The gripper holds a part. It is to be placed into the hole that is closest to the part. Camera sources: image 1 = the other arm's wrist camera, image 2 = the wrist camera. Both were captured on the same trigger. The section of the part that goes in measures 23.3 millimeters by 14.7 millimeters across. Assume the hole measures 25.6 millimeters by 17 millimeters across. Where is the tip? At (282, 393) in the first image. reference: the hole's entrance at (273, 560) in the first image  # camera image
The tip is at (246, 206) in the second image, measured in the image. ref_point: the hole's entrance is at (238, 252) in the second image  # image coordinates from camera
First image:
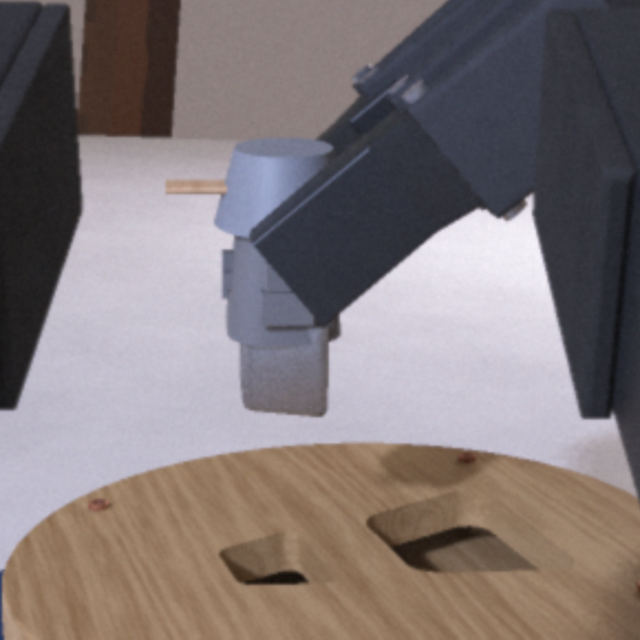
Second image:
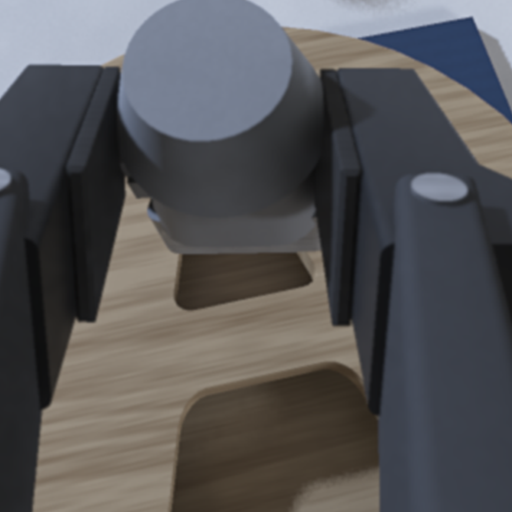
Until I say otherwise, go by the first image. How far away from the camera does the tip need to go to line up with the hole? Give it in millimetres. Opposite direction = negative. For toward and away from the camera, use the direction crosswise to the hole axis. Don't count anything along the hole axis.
-1
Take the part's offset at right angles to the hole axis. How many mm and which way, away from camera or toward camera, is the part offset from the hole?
1 mm away from the camera.
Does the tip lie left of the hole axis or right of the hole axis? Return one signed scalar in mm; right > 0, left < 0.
+2
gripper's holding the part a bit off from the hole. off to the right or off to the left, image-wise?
to the right
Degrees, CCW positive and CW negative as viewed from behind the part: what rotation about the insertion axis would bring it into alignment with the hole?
13°
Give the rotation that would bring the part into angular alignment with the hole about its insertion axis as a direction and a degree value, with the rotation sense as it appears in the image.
anticlockwise 13 deg
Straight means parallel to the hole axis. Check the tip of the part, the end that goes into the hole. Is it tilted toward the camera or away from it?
Away from it
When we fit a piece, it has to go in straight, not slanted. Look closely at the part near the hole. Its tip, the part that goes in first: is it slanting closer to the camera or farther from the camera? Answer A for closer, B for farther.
B
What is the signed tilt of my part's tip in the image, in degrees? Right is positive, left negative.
-2°
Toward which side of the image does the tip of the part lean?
Left
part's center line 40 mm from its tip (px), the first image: (283, 174)
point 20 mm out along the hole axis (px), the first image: (270, 448)
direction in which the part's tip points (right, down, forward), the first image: [-0.01, 0.99, 0.10]
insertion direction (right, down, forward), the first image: [0.02, 1.00, -0.01]
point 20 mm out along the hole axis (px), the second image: (239, 213)
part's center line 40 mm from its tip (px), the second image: (212, 84)
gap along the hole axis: 29 mm
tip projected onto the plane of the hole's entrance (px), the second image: (244, 264)
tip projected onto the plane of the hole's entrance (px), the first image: (285, 557)
